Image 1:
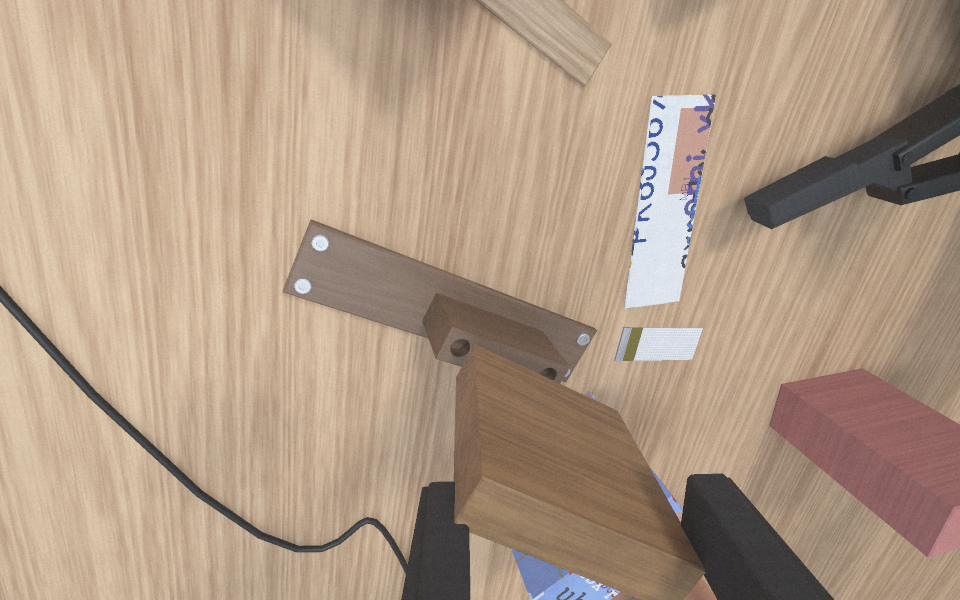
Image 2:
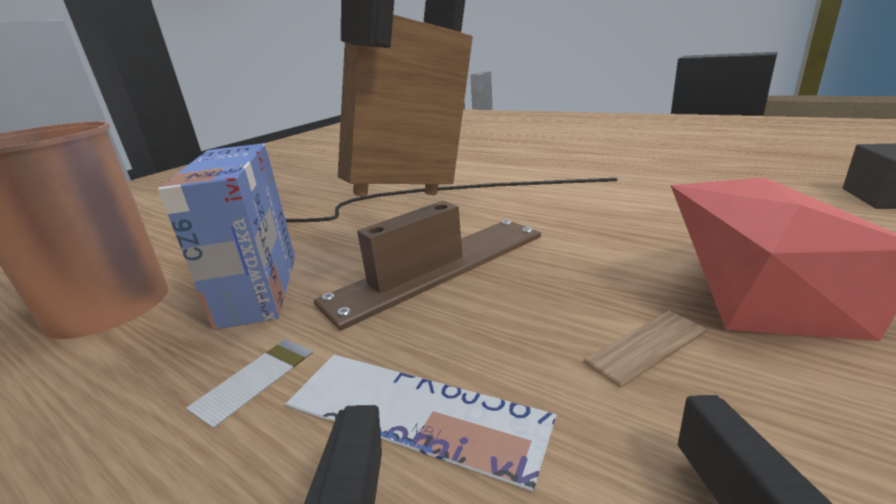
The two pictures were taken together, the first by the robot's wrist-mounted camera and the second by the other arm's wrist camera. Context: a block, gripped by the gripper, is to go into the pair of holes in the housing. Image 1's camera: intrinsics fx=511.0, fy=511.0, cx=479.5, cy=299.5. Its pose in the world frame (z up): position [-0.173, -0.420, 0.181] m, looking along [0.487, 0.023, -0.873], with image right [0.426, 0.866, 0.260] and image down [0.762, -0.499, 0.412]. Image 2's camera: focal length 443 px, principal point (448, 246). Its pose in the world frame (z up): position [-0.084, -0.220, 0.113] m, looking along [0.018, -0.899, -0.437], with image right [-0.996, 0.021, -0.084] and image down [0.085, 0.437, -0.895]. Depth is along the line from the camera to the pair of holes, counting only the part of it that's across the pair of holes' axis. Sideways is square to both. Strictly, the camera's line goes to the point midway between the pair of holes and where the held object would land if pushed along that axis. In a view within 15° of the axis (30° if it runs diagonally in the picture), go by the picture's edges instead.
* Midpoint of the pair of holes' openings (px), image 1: (506, 363)
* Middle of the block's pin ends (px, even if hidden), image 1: (535, 385)
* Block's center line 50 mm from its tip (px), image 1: (563, 480)
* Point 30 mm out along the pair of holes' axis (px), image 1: (536, 414)
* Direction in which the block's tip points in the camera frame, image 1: [-0.03, -0.31, 0.95]
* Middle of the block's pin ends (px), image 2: (397, 194)
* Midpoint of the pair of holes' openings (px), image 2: (409, 217)
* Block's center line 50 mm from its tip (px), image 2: (408, 79)
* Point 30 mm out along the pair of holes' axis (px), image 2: (401, 156)
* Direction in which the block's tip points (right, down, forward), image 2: [-0.13, 0.95, 0.29]
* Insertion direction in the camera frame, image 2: [0.08, 0.90, 0.44]
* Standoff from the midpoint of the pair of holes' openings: 13.9 mm
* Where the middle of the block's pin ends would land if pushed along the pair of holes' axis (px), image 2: (401, 222)
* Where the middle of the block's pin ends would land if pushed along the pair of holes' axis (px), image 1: (521, 363)
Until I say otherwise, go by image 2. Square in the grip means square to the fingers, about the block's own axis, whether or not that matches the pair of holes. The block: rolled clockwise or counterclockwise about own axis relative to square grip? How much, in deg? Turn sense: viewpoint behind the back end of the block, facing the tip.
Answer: Clockwise, 27.9 deg
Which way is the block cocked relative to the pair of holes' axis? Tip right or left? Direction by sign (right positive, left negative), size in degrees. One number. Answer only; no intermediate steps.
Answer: -13.2
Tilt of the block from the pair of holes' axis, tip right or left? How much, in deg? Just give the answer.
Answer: Left, 13.2 deg
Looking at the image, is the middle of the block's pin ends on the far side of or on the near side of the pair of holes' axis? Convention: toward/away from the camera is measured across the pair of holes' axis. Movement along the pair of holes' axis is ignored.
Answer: Near side
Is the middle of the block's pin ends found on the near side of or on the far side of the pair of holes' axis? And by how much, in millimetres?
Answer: Near side, 4.3 mm
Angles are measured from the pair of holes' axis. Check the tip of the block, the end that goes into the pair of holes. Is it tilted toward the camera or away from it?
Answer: Toward the camera
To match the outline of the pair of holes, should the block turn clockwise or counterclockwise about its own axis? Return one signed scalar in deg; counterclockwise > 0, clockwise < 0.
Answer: 1.2
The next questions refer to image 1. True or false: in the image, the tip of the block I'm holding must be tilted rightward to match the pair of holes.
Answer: False
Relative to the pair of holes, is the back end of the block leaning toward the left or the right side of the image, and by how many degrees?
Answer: Toward the left side, 8.0 degrees
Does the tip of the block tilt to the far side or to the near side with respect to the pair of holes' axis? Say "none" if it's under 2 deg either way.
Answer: Far side
